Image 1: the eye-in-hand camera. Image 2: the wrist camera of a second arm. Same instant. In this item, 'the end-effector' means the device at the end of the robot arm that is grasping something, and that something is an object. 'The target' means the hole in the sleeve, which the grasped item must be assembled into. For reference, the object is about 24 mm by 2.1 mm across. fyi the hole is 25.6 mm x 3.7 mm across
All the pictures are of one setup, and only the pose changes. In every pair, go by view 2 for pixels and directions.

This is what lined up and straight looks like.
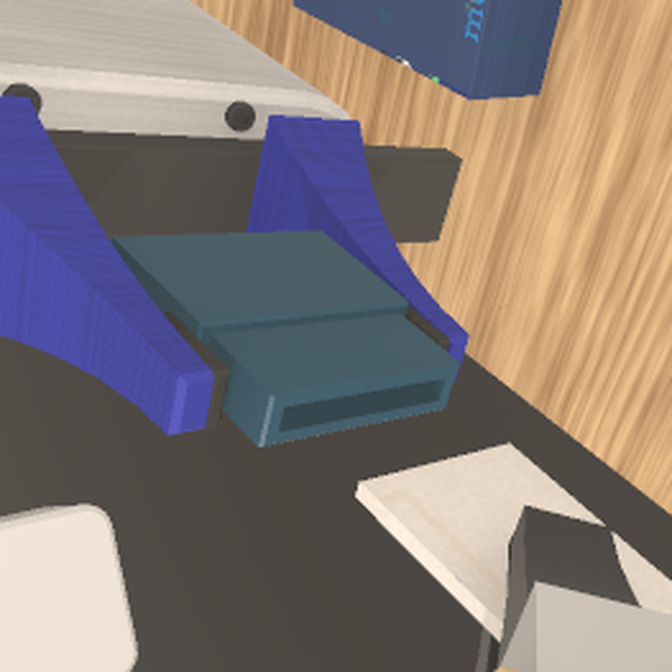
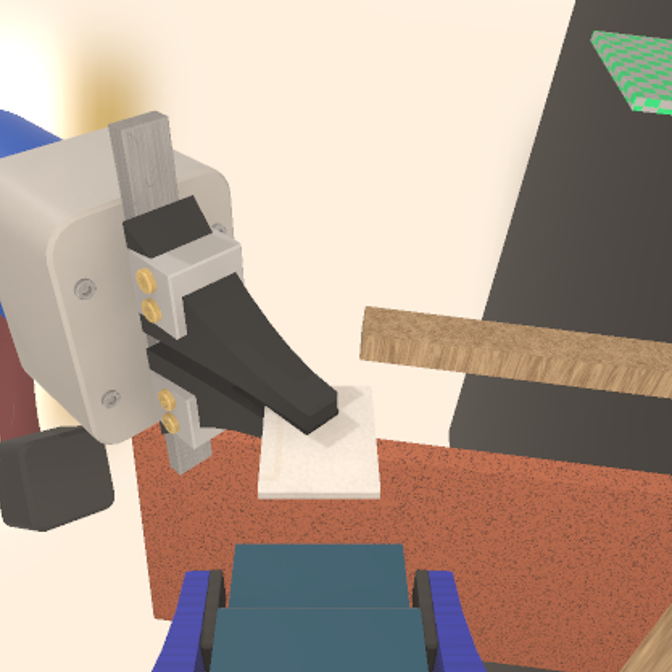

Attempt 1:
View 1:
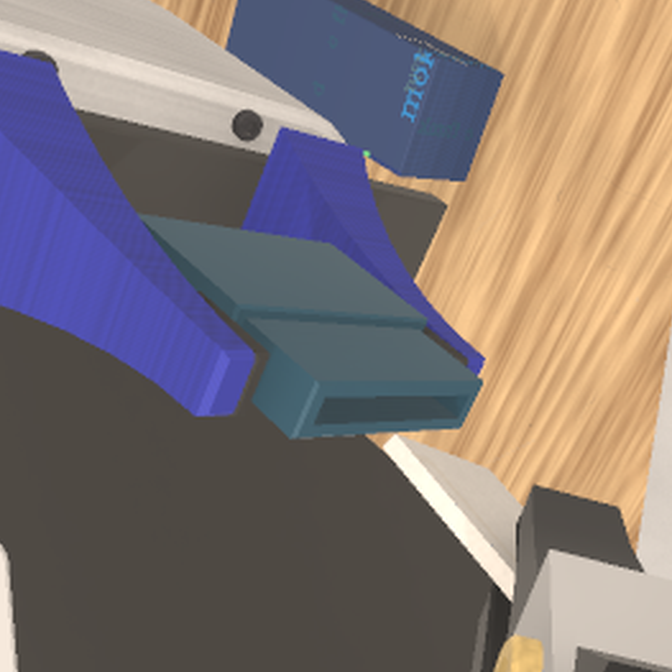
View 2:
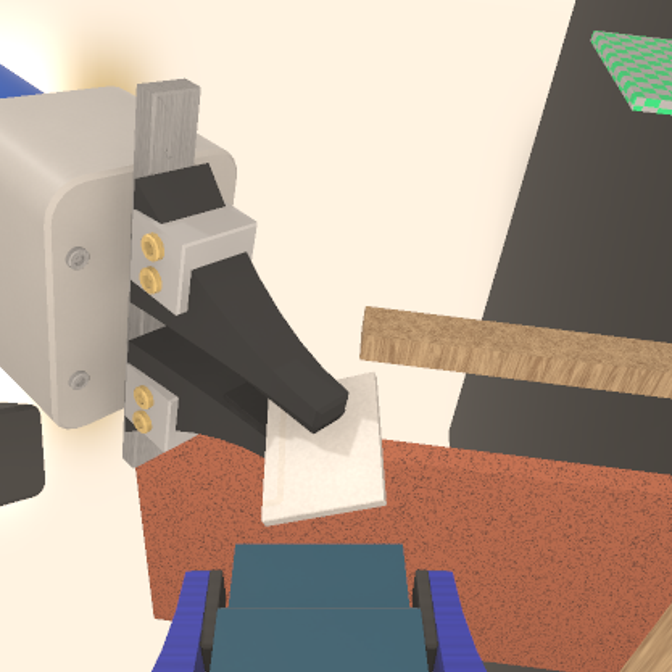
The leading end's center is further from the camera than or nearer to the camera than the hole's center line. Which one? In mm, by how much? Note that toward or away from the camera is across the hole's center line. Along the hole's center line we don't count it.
nearer, 1.8 mm

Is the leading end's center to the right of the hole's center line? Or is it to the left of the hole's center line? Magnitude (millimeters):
right, 0.8 mm

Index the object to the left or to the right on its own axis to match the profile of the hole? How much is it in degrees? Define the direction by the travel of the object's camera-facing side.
right, 18°

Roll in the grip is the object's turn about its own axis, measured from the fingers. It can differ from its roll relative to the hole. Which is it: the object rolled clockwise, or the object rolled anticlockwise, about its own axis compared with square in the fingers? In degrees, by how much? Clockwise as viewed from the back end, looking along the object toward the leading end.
clockwise, 29°

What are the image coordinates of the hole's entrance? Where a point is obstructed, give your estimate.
x=319, y=555

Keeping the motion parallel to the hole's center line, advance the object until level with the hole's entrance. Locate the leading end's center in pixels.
x=323, y=549

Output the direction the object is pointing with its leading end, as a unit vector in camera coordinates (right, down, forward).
[0.00, 0.73, -0.68]
